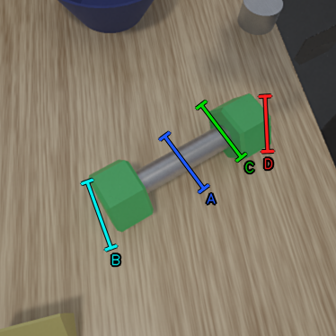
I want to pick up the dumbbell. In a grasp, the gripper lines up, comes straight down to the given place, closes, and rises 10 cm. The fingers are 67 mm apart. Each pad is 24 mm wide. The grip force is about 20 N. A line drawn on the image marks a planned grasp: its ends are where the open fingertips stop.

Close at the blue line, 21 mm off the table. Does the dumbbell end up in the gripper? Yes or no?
Yes
